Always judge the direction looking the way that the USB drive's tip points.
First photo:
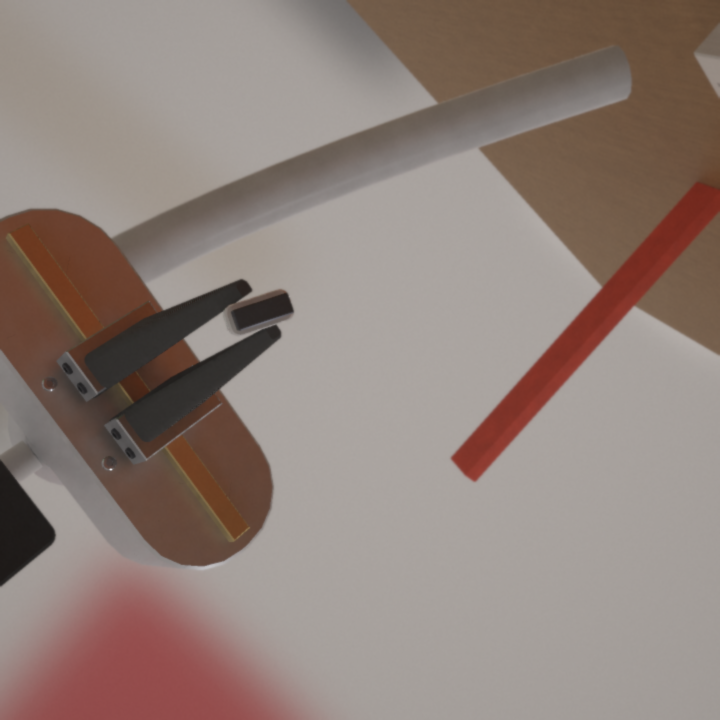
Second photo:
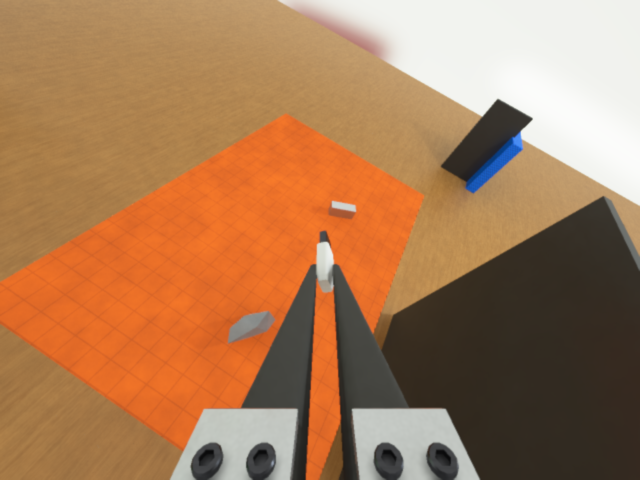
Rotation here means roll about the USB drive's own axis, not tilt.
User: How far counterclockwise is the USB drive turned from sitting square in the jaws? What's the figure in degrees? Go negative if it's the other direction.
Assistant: 16
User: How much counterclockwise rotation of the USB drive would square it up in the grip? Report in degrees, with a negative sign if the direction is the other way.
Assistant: -16
